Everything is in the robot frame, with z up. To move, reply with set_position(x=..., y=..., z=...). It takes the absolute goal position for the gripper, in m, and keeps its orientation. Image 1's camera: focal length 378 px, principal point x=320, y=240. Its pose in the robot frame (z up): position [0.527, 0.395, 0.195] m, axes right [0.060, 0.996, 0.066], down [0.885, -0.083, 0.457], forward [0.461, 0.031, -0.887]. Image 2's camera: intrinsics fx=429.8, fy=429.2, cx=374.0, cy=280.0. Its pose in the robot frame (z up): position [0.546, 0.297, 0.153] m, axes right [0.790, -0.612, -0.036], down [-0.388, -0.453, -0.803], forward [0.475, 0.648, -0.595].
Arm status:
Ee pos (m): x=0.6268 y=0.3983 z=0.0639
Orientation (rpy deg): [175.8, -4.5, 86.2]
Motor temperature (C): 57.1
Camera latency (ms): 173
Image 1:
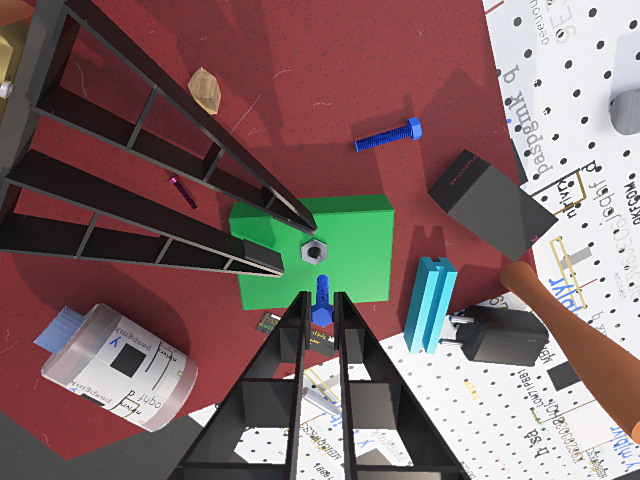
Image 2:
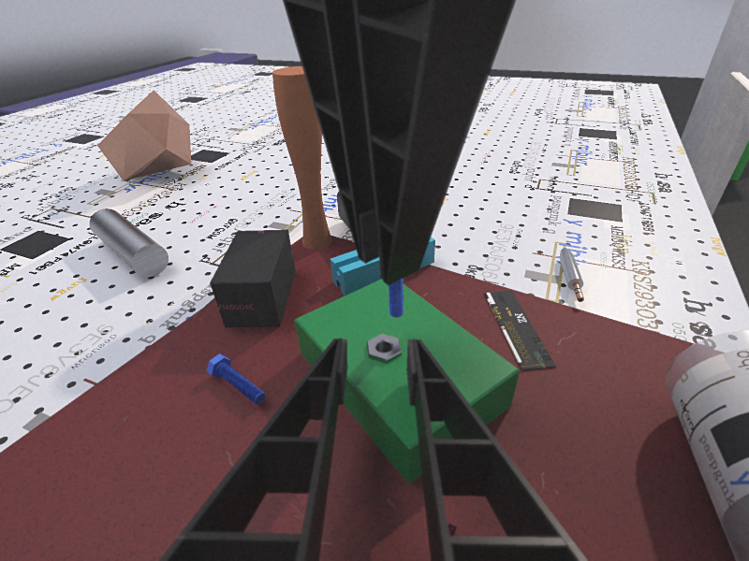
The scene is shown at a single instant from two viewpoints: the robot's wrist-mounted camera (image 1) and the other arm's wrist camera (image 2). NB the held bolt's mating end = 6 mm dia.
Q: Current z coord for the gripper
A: 0.0639
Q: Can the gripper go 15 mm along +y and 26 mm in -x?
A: set_position(x=0.6008, y=0.4133, z=0.0639)
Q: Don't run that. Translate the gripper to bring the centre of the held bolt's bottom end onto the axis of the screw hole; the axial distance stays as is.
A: set_position(x=0.6174, y=0.3953, z=0.0639)
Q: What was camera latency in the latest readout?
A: 173 ms
